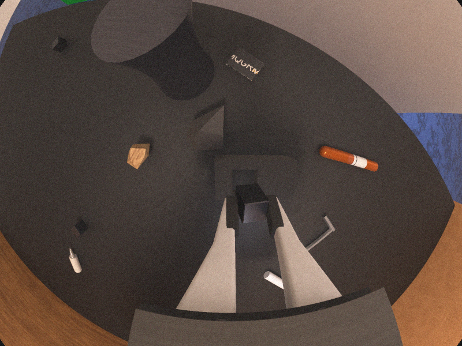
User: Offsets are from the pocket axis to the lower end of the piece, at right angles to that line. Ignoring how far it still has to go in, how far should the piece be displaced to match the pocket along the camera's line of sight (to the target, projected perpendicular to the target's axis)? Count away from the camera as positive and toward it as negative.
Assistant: -1.5 mm
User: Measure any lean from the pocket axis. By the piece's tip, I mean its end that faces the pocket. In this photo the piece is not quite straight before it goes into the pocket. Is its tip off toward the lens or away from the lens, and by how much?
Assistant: Toward the lens, 18°
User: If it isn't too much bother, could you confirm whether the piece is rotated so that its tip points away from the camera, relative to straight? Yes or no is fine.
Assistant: No
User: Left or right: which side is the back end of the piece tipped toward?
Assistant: Right
